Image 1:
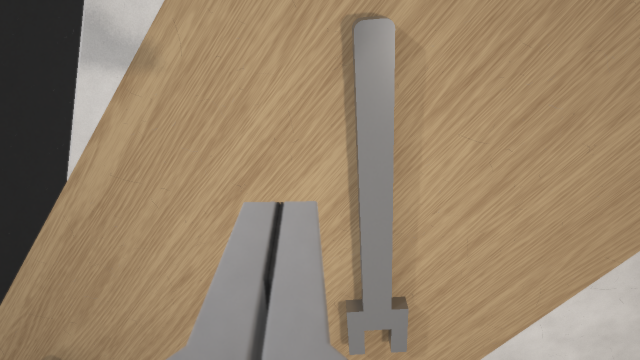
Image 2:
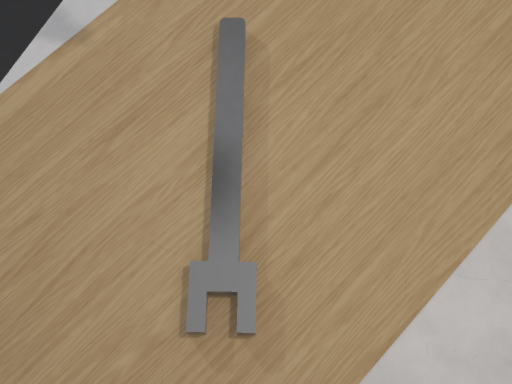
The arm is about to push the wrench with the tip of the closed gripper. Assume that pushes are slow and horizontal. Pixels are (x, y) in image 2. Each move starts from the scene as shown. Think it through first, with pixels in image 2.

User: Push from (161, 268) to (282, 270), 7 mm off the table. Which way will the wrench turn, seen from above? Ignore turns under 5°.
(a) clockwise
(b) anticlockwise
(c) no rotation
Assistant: Center of mass: (227, 176)
Looking along the push, its line passes 71 mm right of the center of mass.
Pushing on the right turns it counterclockwise.
Answer: b

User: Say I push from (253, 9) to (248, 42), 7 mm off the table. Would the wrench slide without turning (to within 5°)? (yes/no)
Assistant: Center of mass: (227, 176)
The line of the push goes through the center of mass.
That leaves almost no lever to turn it.
Answer: yes
